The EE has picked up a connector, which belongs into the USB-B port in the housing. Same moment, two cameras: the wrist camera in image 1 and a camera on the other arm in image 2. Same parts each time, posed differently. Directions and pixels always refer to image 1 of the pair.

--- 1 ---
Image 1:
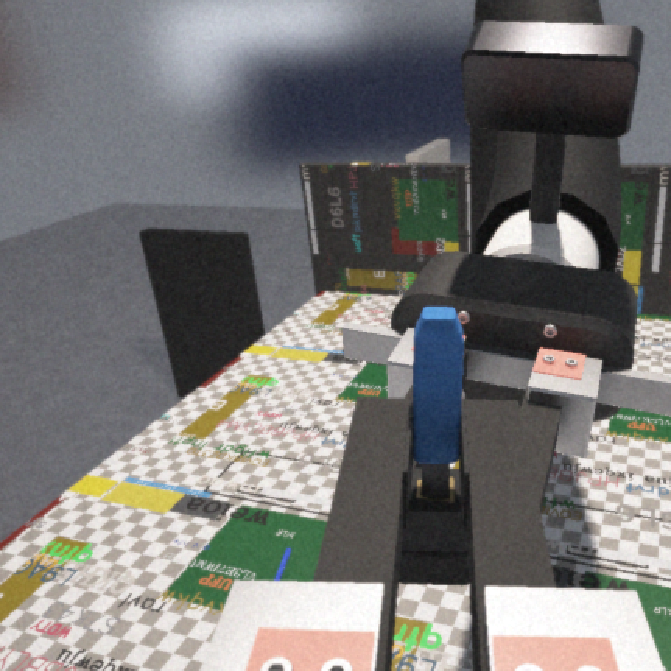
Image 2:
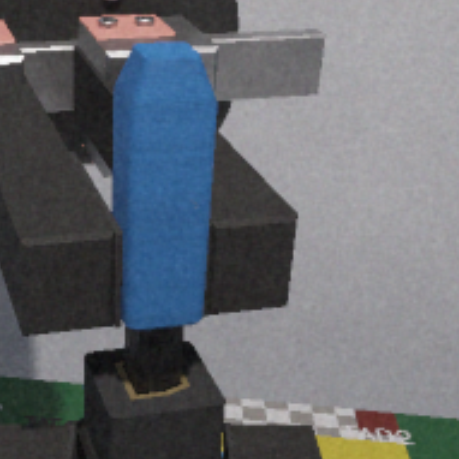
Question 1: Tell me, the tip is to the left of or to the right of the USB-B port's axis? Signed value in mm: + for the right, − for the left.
0
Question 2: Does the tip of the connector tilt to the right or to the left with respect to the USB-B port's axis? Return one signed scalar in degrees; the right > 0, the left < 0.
0
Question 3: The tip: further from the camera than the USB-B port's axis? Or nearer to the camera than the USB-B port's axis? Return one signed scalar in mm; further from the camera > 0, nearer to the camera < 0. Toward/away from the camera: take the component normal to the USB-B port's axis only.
0
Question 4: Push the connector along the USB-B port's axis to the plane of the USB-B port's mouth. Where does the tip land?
(435, 488)

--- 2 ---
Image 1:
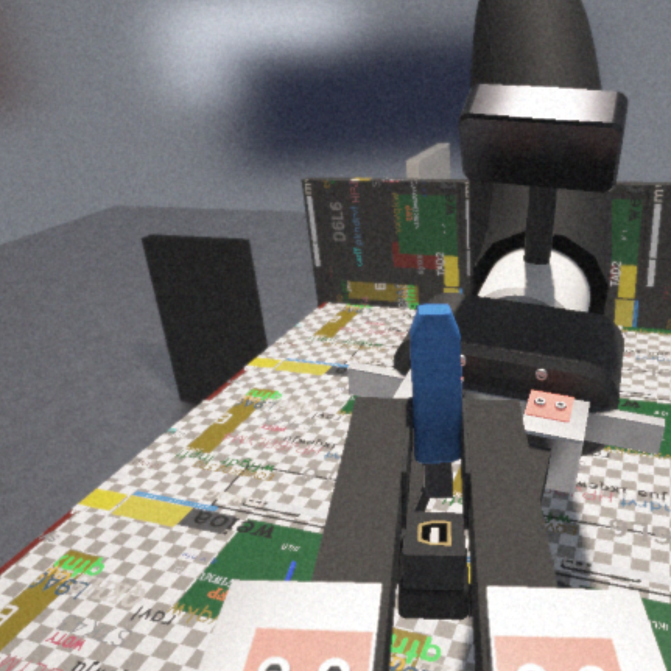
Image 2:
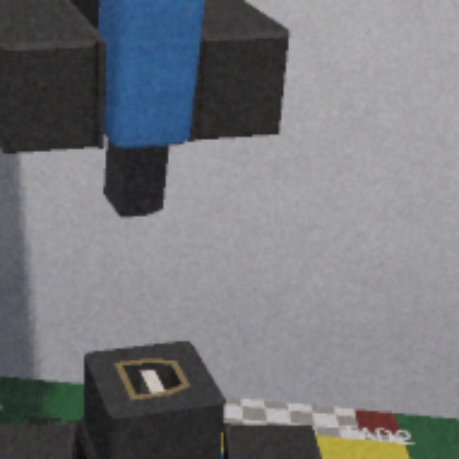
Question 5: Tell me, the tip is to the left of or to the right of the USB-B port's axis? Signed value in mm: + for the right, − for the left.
1
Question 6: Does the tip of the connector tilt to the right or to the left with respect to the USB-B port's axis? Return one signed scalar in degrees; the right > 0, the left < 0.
2
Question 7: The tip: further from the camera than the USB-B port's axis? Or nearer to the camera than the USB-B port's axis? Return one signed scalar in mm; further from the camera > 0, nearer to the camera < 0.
-11
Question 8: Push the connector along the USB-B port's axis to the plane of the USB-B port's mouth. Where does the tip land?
(436, 560)

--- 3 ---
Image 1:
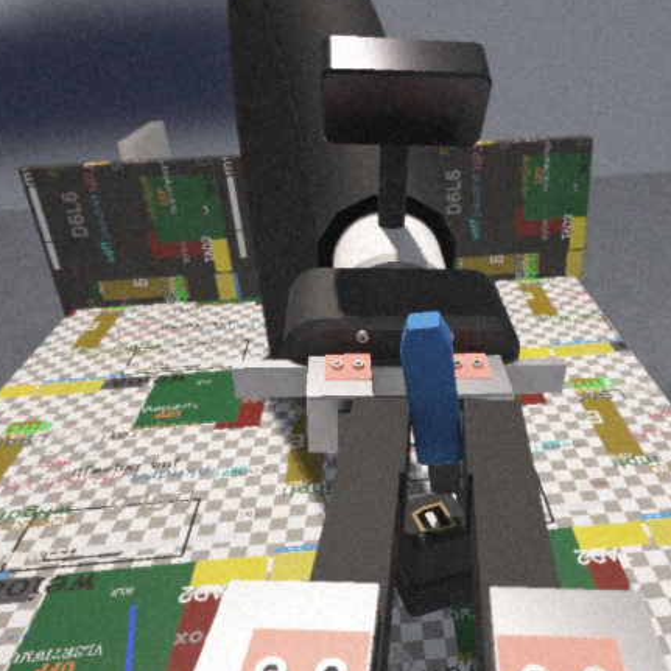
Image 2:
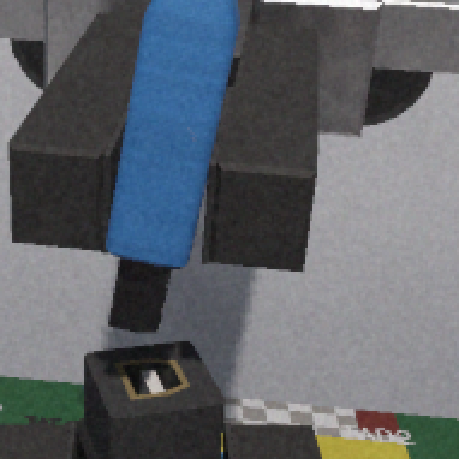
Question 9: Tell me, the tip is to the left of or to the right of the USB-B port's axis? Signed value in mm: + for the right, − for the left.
3
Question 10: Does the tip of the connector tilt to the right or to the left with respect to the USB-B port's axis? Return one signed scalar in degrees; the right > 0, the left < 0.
8
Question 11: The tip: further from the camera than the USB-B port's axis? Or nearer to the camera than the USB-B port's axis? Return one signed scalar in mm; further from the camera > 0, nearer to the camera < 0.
1
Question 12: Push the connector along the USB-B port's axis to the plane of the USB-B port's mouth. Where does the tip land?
(443, 515)

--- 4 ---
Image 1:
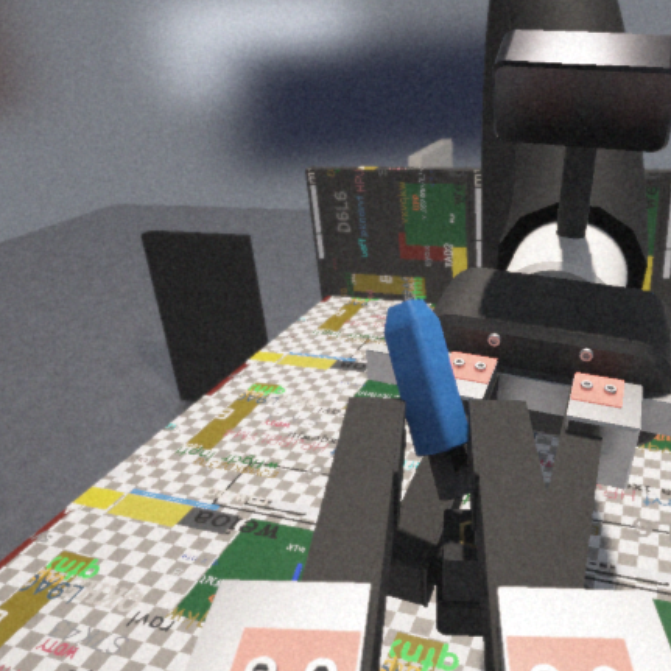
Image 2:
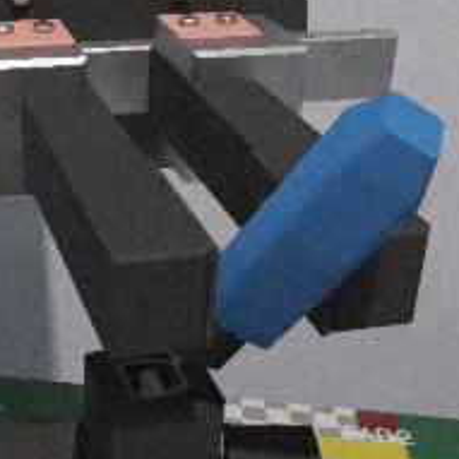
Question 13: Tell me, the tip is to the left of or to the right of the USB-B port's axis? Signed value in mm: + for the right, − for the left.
-6
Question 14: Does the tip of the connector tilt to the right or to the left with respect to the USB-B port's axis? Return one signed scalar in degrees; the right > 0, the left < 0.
18
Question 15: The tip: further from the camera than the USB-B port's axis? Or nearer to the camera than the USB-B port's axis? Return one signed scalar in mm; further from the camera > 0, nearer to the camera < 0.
4
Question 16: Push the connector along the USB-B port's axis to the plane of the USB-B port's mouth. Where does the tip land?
(456, 520)
